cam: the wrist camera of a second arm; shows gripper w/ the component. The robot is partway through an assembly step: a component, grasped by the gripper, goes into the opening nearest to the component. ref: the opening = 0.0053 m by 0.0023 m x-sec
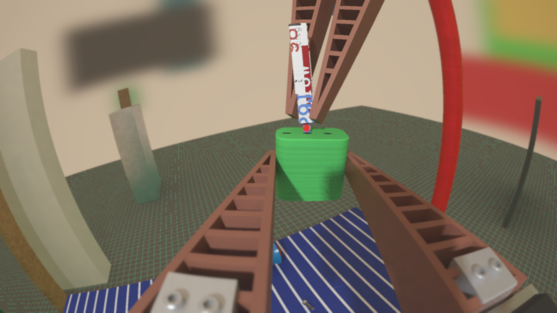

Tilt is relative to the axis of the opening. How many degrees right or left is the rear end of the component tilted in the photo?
6° left.
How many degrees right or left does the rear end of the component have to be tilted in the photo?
6° right.
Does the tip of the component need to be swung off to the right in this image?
No.
